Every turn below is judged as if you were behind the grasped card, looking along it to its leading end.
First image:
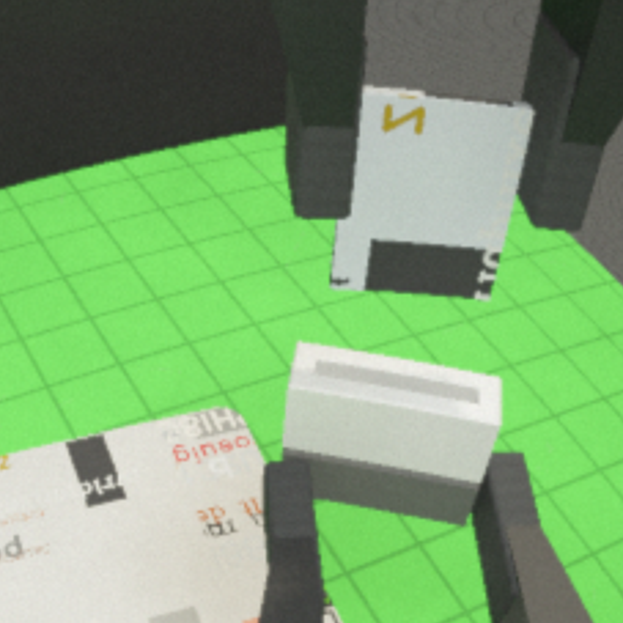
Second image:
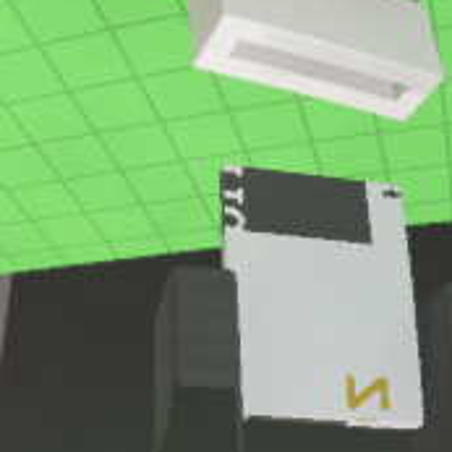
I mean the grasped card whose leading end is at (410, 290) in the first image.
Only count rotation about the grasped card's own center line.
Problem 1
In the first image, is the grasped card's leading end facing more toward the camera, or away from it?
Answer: away
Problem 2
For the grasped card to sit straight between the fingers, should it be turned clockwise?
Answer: no
